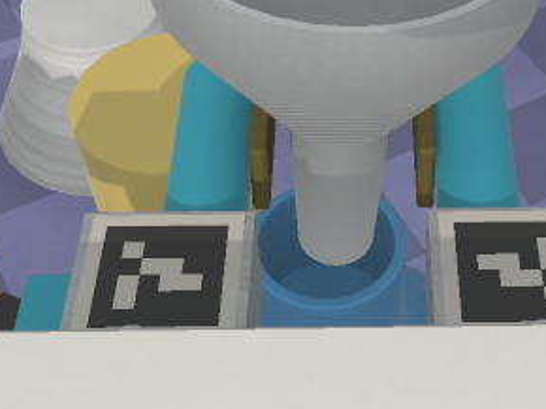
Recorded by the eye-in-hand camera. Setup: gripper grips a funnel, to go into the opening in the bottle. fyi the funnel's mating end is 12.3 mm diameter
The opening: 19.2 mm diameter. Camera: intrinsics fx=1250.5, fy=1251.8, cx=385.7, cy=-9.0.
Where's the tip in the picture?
[335, 233]
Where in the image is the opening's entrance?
[326, 241]
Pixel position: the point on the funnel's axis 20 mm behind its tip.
[339, 136]
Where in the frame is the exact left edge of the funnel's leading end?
[298, 233]
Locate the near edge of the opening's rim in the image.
[326, 298]
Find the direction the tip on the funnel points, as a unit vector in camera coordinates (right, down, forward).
[-0.05, 0.71, 0.70]
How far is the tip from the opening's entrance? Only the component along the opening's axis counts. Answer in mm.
8.8 mm
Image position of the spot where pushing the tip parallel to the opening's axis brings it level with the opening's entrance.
[336, 274]
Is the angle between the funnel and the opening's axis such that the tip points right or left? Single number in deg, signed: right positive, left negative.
-1
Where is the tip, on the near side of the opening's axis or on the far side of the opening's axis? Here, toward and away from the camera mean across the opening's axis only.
near side
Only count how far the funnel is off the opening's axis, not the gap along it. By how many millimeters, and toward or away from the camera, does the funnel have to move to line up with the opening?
5.7 mm away from the camera.
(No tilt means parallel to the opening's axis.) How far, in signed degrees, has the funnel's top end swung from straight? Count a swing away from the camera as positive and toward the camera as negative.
-4°
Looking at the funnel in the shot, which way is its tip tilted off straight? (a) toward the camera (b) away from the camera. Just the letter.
b
